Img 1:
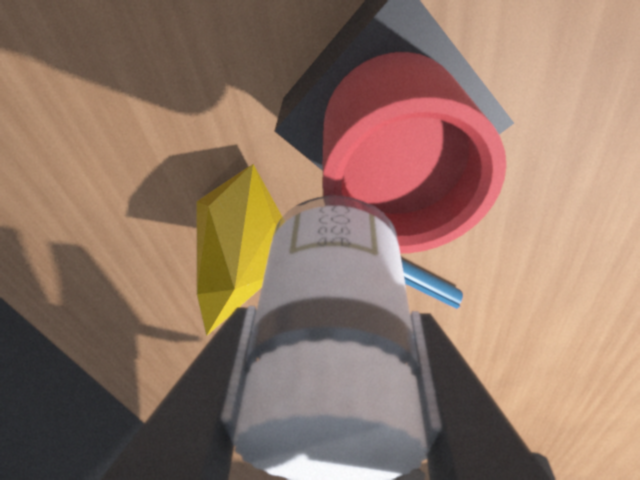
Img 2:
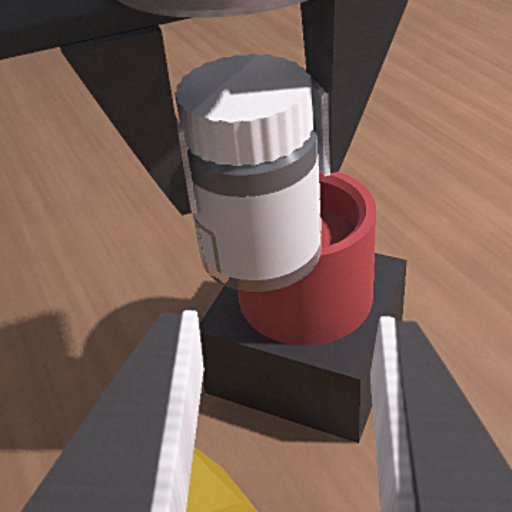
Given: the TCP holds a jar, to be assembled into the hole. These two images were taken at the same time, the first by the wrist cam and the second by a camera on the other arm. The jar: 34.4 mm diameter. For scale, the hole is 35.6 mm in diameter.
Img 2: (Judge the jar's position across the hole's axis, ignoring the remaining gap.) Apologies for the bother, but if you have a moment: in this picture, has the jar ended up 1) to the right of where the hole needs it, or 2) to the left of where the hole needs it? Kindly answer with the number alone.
2
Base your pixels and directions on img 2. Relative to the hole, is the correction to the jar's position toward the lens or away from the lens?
Away from the lens
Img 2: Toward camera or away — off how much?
22.1 mm toward the camera.
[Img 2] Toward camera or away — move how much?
22.1 mm away from the camera.
